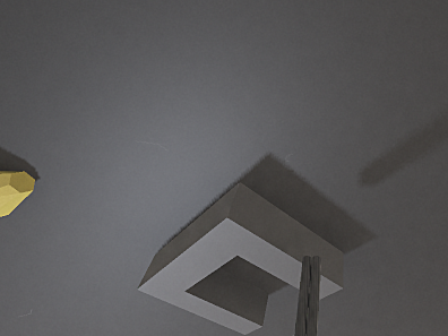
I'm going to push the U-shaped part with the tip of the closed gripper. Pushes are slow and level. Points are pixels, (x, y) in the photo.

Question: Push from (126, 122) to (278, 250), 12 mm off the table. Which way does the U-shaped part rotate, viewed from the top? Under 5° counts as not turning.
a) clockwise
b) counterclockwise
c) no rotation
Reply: a
